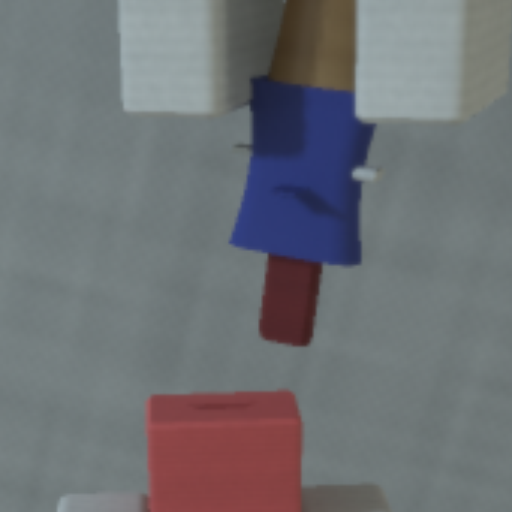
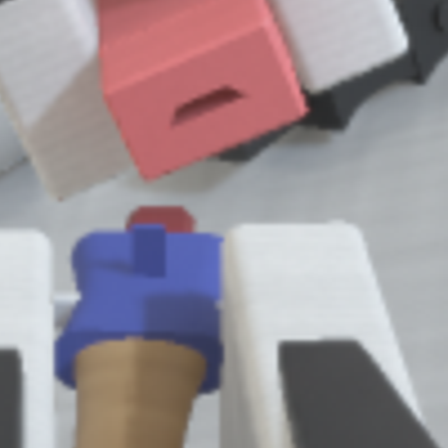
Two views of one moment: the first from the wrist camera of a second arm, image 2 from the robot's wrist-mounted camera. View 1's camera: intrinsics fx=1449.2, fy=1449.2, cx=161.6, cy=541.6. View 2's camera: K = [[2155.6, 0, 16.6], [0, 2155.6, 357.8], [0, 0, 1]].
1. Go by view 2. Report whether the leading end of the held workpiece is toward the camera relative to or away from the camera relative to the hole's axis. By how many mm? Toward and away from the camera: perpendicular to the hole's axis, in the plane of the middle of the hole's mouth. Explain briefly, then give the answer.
View 2: tip at (162,209), hole at (204,104)
View 1: tip at (282,342), hole at (222,406)
Let g be the gap along the axis, d the offset away from view 2's camera, and s the offset to the right in view 2
s ≈ -4.2 mm
In view 2 it looks 6.7 mm out along the axis: 0.35 g + 0.94 d + 0.04 s = 6.7
In view 1 it looks 5.4 mm out along the axis: 0.94 g + 0.32 d + 0.07 s = 5.4
Solving: g = 4.1 mm, d = 5.8 mm
Answer: 5.8 mm away
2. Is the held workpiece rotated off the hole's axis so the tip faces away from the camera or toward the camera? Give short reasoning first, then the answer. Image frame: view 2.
Tip at (162,209)
30 mm back along its center line: (130,435)
If it were straight, that would be at (187,406)
The difference has a component of 21.7 px away from the camera
At about 14.83 px/mm, that's 21.7 / 14.83 = 1.5 mm
Its rear end leans asin(1.5 / 30) = 3° that way, so its tip points toward the camera
Answer: Toward
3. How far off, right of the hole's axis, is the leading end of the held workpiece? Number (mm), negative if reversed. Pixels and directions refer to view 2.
-4.2
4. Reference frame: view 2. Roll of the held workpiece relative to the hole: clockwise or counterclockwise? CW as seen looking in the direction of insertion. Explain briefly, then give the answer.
Across its tip, its midline runs from (133,208) to (190,210)
Matched to the hole, that would run from (136,219) to (188,200)
So it's rolled about 23° clockwise
Answer: Clockwise
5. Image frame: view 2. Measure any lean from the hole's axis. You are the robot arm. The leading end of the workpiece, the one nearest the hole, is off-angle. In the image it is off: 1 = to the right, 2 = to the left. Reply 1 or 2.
1
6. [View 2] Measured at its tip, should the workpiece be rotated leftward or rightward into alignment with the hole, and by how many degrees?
Leftward, 7°
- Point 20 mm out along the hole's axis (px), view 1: (218,167)
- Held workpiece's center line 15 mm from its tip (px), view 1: (306,166)
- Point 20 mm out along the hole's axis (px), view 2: (225,212)
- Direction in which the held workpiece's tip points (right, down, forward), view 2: [0.12, -0.51, 0.85]
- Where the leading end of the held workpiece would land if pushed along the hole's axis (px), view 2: (159,188)
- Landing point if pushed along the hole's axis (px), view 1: (282,386)
